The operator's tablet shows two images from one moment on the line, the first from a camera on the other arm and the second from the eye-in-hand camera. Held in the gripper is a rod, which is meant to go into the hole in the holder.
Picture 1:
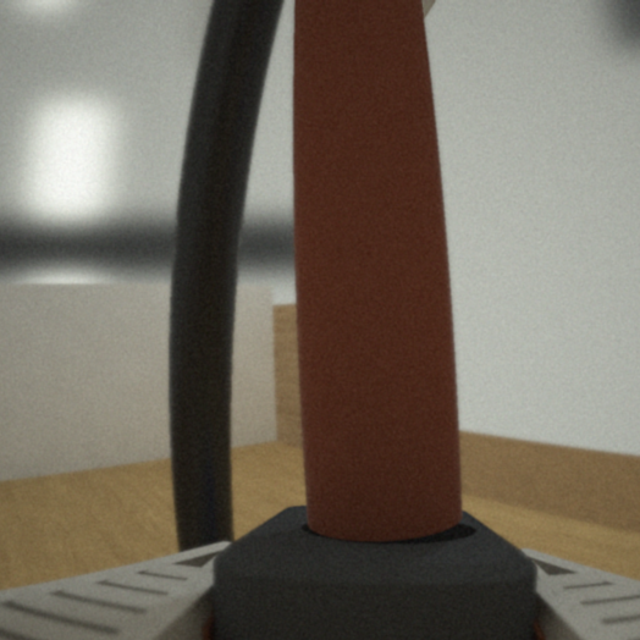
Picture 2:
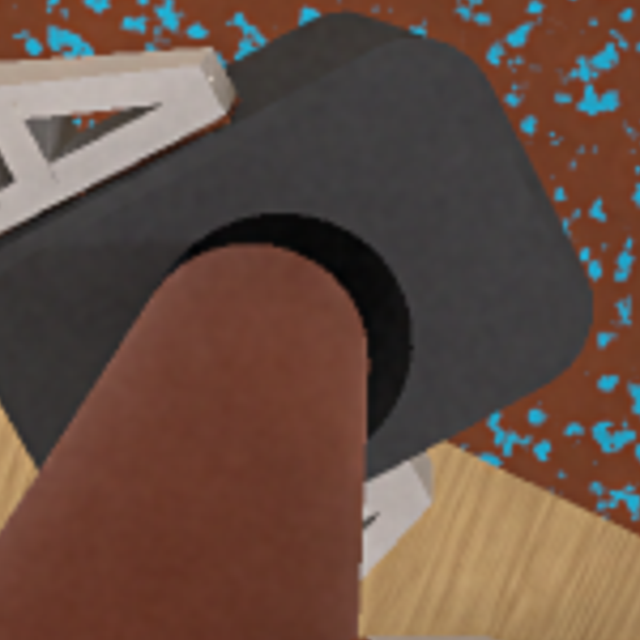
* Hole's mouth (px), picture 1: [388, 528]
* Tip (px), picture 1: [385, 518]
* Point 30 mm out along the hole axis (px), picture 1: [393, 321]
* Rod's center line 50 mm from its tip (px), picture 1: [366, 162]
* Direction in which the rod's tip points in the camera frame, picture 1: [0.05, 1.00, -0.06]
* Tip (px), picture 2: [250, 359]
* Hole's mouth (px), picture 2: [278, 346]
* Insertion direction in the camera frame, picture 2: [0.01, -0.01, 1.00]
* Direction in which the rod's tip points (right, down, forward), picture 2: [0.15, 0.00, 0.99]
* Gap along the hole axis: 1.9 mm
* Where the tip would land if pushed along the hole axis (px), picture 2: [249, 354]
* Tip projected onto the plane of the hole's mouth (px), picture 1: [384, 531]
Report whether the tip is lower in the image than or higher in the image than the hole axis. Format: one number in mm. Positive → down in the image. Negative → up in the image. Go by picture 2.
0.7
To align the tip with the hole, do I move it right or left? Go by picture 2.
Right
